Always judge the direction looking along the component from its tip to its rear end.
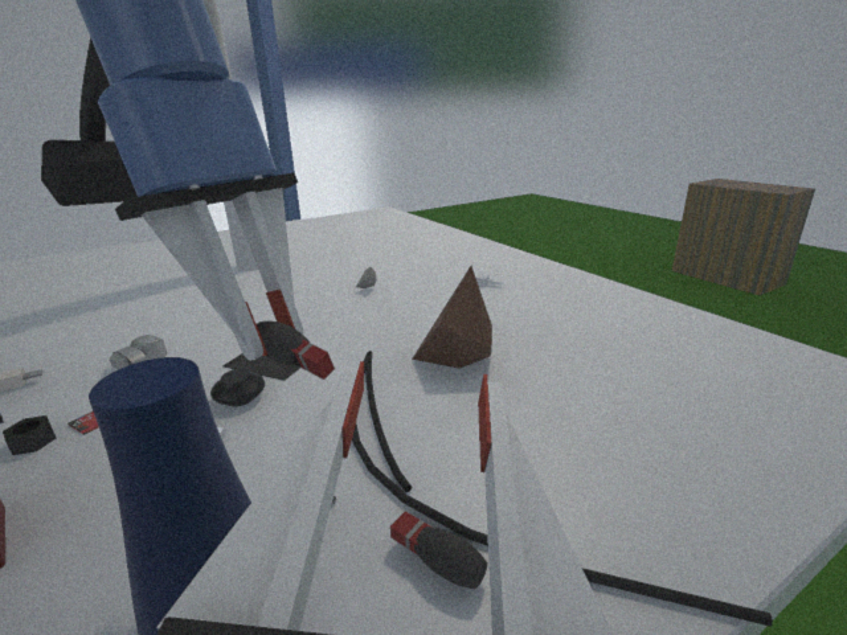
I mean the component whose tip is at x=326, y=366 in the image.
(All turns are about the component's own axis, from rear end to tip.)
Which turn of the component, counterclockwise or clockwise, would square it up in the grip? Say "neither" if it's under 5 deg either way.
Clockwise
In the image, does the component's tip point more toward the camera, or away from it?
Toward
